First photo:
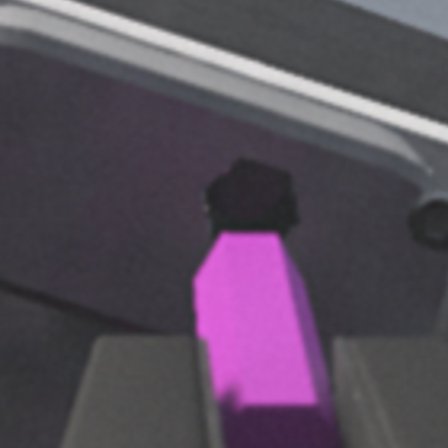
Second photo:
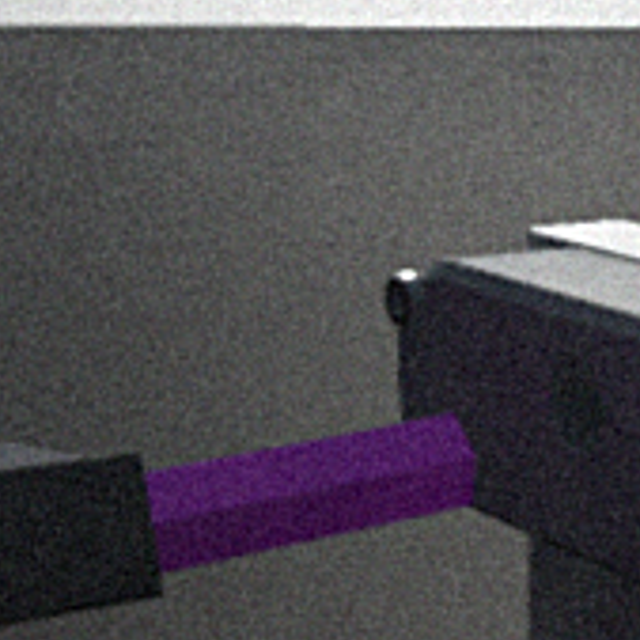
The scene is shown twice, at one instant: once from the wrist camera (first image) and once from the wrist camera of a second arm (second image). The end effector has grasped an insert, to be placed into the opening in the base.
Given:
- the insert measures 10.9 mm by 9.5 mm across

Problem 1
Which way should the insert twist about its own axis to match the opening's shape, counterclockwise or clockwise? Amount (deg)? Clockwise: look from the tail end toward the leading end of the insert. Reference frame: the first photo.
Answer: 18° clockwise
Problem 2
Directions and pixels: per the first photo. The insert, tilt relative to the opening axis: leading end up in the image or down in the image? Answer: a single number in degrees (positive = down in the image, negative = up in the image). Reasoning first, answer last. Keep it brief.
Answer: Leading end at (249, 280)
30 mm back along its center line: (266, 388)
If it were straight, that would be at (271, 374)
The difference has a component of 14.4 px down in the image
At about 11.66 px/mm, that's 14.4 / 11.66 = 1.2 mm
Its tail end leans asin(1.2 / 30) = 2° that way, so its leading end points up in the image
Answer: -2
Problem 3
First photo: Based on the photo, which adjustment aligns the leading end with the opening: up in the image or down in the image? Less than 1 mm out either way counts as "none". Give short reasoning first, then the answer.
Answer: Leading end at (249, 280), opening at (251, 207)
Gap along the axis ≈ 14.8 mm
Pushed straight in, it lands at (240, 244)
Its miss has a component of 36.8 px down in the image
Scale that way ≈ 9.06 px/mm
Offset = 36.8 / 9.06 = 4.1 mm
Answer: up
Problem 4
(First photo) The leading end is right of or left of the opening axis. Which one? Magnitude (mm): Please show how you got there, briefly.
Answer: Leading end at (249, 280), opening at (251, 207)
Gap along the axis ≈ 14.8 mm
Pushed straight in, it lands at (240, 244)
Its miss has a component of 11.3 px left
Scale that way ≈ 9.07 px/mm
Offset = 11.3 / 9.07 = 1.2 mm
Answer: 1.2 mm left
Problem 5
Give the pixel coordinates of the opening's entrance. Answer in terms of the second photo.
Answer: (575, 402)
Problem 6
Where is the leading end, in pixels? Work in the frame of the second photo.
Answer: (450, 462)
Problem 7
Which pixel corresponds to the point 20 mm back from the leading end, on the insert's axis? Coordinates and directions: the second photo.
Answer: (263, 500)
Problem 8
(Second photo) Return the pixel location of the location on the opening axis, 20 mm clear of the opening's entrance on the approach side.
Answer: (402, 427)
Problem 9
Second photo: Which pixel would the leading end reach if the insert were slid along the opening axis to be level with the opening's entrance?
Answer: (576, 442)
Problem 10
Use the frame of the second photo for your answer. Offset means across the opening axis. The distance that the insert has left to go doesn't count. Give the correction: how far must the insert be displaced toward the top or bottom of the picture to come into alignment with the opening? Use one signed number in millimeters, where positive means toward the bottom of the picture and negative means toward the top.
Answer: -4.1 mm
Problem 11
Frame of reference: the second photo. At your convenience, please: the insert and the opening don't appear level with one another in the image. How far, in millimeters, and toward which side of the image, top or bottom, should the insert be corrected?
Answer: Toward the top, 4.1 mm
